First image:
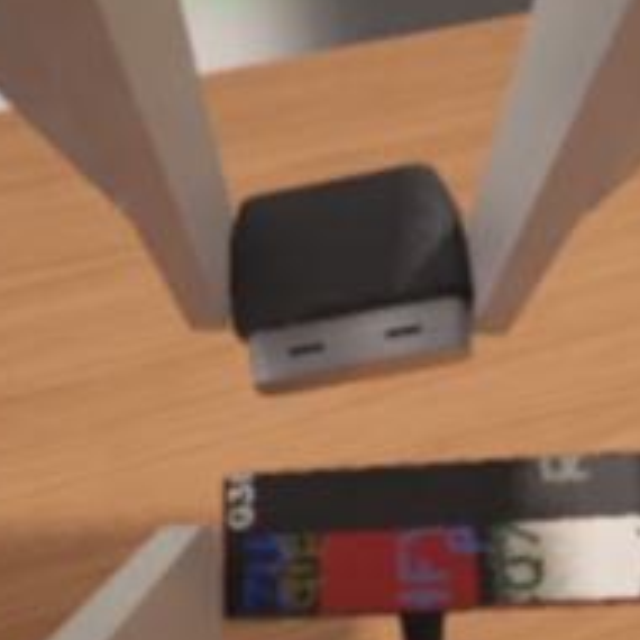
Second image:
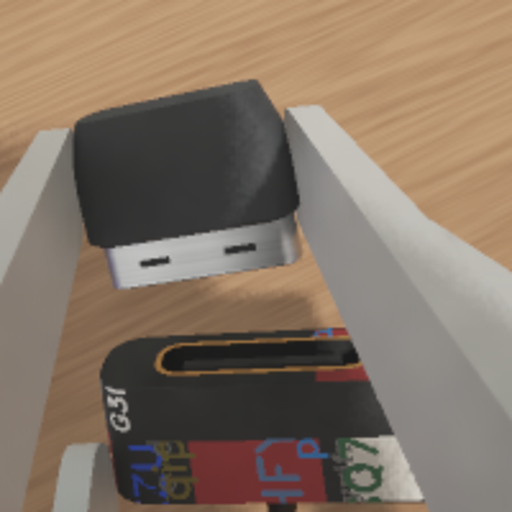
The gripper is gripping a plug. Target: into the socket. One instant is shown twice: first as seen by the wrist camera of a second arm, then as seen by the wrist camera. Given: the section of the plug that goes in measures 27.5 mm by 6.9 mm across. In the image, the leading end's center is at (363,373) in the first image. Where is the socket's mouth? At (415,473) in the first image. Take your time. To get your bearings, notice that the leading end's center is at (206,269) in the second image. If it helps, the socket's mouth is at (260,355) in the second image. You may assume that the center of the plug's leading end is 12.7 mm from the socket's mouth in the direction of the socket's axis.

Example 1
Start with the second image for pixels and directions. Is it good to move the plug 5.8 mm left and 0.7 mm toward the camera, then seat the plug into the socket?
No. That move goes the wrong way. Tilt the plug's back end 5.4° right and 3.4° toward the camera, pivoting on its leading end. Twist it 2.9° counterclockwise, as seen from its back end. Move the plug 5.8 mm right and 0.7 mm toward the camera. Then slide it straight in.

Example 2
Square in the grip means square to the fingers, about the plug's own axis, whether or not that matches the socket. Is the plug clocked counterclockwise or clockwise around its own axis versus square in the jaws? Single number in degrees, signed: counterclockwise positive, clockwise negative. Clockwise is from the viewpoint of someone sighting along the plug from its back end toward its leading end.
-12.4

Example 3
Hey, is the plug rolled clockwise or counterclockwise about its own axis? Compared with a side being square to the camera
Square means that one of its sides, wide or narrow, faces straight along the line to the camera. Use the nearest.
clockwise

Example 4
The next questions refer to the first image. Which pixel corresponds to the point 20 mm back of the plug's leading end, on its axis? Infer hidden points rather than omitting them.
(344,226)

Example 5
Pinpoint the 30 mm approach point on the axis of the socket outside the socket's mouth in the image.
(405,238)

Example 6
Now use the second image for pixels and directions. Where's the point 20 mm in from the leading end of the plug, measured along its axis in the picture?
(172,130)

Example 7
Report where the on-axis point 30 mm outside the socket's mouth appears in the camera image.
(230,144)

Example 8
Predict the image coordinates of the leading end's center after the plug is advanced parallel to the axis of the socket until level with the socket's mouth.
(218,357)

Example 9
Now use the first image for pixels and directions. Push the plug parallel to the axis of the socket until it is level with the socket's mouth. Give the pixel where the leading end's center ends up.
(367,476)

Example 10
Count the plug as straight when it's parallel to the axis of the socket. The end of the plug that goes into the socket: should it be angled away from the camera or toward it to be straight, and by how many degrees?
Away from the camera, 3.2°
